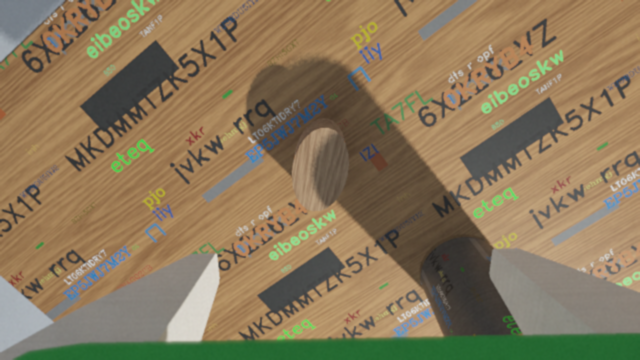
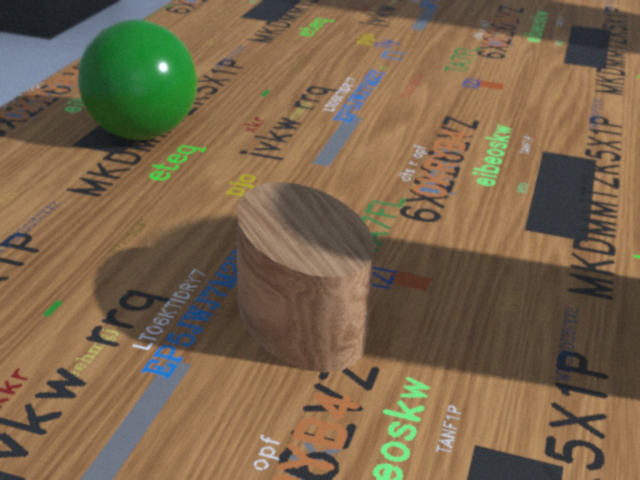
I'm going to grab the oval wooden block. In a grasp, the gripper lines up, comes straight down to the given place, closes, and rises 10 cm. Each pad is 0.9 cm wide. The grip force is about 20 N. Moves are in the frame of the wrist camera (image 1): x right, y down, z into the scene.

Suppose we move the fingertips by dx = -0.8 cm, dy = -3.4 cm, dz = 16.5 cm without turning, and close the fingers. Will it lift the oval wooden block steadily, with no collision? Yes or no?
Yes

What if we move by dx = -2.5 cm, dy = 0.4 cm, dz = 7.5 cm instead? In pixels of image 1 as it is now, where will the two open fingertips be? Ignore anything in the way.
[202, 242] and [369, 239]

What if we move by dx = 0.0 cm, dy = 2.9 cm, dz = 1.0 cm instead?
[226, 355] and [477, 350]
